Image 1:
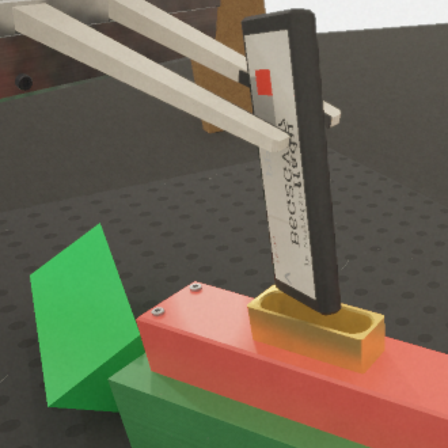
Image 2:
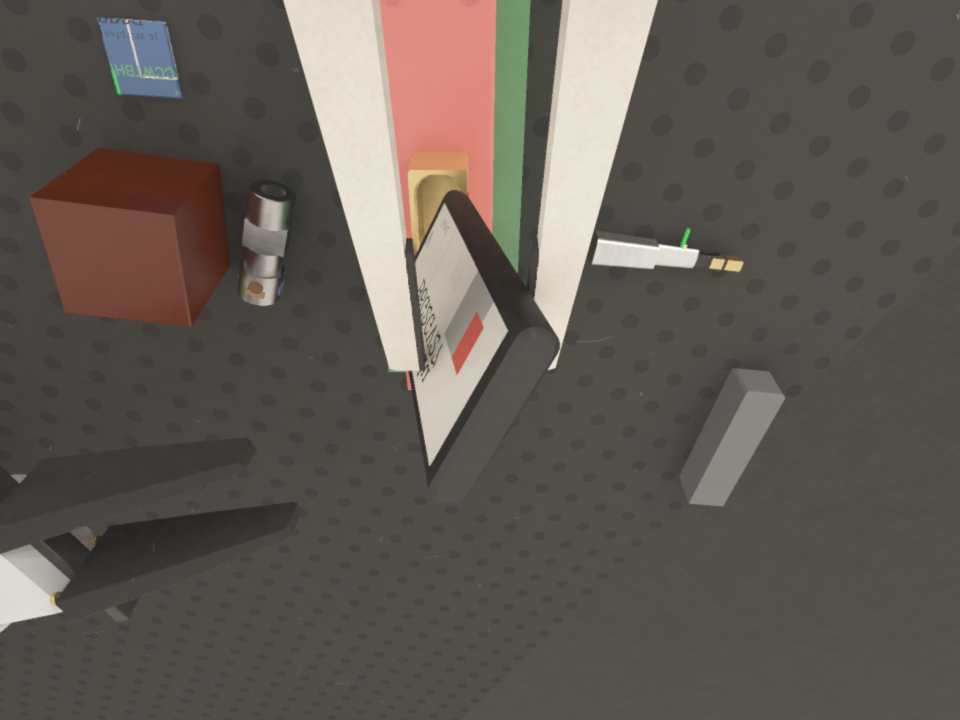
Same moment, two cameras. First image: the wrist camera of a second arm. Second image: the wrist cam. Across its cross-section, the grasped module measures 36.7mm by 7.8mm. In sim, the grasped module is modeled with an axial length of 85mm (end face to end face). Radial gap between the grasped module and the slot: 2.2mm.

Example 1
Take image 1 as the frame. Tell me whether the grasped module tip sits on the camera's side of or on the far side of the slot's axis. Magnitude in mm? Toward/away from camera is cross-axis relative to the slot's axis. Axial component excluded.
Camera's side, 1.0 mm

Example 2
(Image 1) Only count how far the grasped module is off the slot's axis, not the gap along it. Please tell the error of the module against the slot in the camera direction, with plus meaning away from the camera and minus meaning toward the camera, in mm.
-1.0 mm

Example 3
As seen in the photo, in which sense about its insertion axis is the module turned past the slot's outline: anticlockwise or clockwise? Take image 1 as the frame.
clockwise

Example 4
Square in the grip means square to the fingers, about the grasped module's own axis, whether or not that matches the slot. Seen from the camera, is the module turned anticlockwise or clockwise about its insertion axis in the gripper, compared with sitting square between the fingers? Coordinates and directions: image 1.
Clockwise

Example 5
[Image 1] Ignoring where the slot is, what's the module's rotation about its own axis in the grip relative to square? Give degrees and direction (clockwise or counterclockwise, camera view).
27.9° clockwise

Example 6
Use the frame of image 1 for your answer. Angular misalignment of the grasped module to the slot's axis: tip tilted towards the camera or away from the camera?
Towards

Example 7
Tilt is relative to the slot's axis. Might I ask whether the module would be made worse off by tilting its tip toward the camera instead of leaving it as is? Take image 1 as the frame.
Yes

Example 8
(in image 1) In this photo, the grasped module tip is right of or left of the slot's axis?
Left
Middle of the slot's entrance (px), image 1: x=315, y=310
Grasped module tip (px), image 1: x=307, y=300
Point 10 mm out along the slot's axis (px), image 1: x=313, y=285
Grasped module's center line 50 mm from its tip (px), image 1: x=290, y=143
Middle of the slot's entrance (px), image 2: x=440, y=246
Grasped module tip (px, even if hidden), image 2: x=431, y=250
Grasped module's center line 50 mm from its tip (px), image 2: x=459, y=330
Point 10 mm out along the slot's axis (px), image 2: x=439, y=263
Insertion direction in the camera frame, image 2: [-0.01, -0.61, 0.79]
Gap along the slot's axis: 5.1 mm
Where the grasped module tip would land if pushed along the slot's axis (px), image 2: x=432, y=242
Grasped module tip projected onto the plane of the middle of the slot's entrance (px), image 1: x=308, y=313

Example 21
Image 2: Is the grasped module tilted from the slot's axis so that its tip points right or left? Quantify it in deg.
Left, 8.8 deg

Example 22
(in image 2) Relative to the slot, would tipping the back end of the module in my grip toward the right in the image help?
No

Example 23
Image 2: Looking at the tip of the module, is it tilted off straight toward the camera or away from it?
Away

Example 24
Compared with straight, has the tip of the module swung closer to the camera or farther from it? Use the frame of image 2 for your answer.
farther
